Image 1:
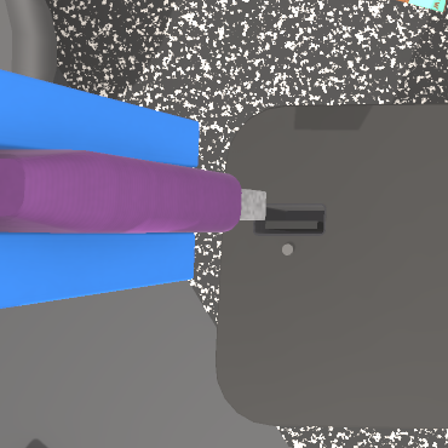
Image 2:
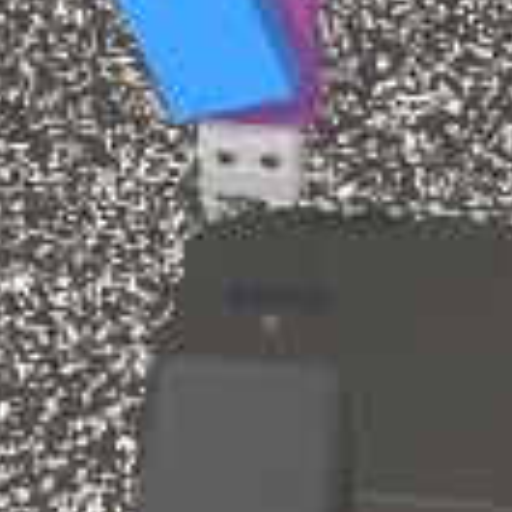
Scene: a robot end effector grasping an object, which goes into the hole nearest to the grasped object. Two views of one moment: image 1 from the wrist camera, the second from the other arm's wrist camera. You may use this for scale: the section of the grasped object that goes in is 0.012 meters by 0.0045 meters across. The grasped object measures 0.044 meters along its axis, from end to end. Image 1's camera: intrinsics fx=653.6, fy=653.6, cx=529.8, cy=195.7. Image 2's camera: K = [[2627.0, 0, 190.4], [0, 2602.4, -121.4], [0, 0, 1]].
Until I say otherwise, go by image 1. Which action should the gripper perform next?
Swing the object's back end 3 deg toward the top of the picture, pivoting on its tip. Move the object 1 mm toward the bottom of the picture and 3 mm to the near side. Then guide it straight in.
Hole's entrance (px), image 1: (289, 219)
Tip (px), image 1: (229, 205)
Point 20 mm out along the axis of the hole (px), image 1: (231, 210)
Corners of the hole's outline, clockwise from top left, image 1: (256, 205), (324, 205), (323, 233), (254, 233)
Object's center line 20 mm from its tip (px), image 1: (145, 199)
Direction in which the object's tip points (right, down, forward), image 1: [0.07, 0.05, 1.00]
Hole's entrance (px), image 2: (277, 298)
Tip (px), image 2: (252, 188)
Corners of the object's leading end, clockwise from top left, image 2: (207, 173), (304, 181), (298, 203), (200, 194)
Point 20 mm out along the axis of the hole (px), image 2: (275, 161)
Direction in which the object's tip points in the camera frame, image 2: [0.03, 0.88, 0.48]
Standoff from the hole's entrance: 15 mm
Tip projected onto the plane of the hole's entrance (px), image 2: (254, 290)
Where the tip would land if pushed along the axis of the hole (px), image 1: (273, 212)

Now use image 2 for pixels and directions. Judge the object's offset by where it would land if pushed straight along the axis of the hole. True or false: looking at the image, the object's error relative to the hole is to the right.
False

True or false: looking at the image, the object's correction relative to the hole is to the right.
True
